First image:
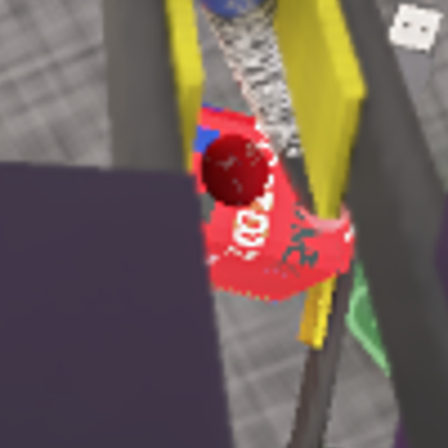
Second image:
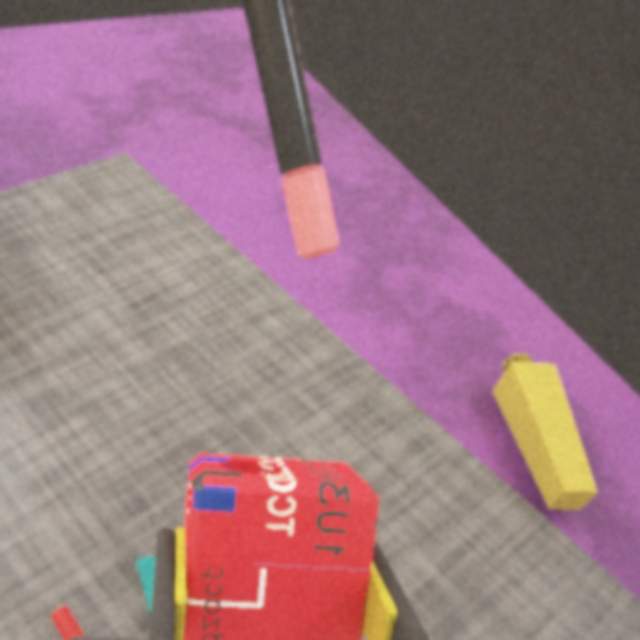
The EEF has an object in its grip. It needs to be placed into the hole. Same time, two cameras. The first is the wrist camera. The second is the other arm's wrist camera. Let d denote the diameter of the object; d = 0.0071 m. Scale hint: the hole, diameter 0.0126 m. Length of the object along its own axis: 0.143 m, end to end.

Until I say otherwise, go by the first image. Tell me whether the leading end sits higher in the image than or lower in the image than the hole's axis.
lower
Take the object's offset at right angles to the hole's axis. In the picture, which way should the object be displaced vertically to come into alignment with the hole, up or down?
Up
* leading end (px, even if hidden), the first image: [326, 208]
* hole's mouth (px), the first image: [235, 170]
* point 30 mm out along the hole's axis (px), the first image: [277, 135]
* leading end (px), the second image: [319, 255]
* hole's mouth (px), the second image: [252, 466]
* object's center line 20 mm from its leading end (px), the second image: [293, 132]
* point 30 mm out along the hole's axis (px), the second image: [265, 312]
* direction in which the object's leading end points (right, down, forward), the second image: [0.26, 0.93, 0.27]
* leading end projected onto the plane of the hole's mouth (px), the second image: [296, 483]
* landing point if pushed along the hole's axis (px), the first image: [262, 247]
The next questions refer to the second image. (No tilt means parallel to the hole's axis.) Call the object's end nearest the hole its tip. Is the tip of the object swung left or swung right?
It's swung right.
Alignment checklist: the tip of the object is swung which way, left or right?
right
